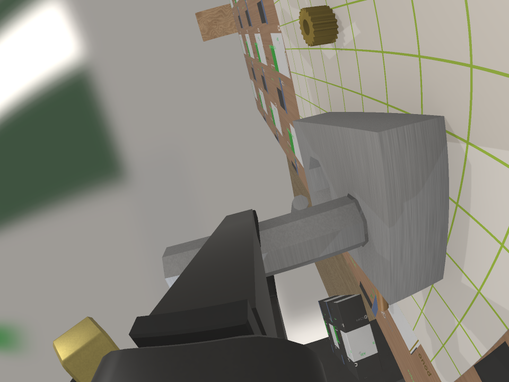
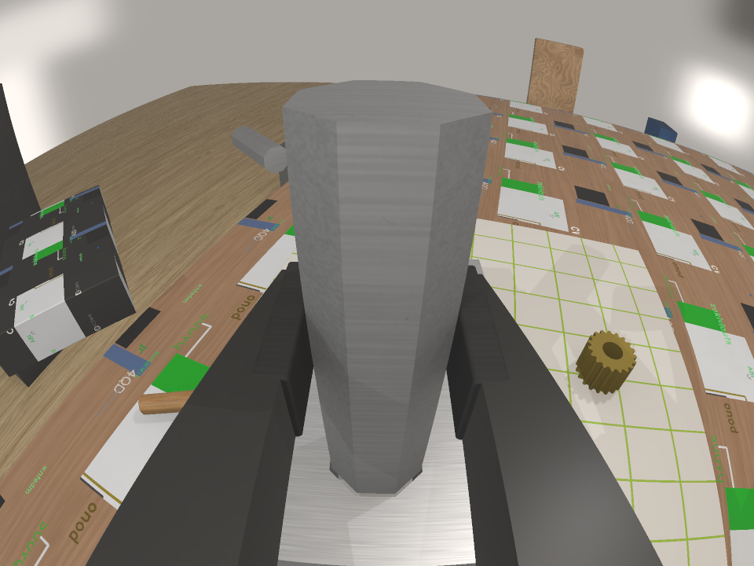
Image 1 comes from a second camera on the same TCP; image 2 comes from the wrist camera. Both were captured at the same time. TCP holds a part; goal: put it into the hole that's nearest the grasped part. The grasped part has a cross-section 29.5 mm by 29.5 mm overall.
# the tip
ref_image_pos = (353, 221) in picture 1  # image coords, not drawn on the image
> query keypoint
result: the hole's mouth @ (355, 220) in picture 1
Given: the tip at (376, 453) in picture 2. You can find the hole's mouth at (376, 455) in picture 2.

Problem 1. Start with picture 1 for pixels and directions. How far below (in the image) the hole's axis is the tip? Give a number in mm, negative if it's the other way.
0.1
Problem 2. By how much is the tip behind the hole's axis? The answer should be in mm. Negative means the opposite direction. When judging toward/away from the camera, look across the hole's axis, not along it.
-0.5
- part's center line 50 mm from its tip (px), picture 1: (272, 247)
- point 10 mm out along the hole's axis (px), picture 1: (340, 225)
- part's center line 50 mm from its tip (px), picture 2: (379, 363)
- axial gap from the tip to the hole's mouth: 2.0 mm
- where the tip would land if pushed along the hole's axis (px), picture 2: (376, 456)
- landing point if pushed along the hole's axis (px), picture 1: (356, 220)
